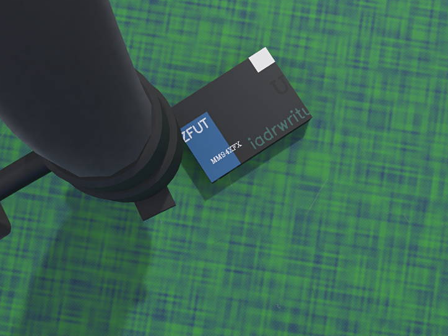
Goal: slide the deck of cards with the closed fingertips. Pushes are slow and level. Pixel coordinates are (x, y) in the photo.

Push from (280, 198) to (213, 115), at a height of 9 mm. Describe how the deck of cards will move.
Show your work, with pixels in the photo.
In the photo, it goes mostly up.
The center of mass is at (238, 116).
The push's line passes left of the center of mass.
Pushing up, left of the center of mass, turns it clockwise.
Answer: It slides, and turns clockwise by about 35° (seen from above).
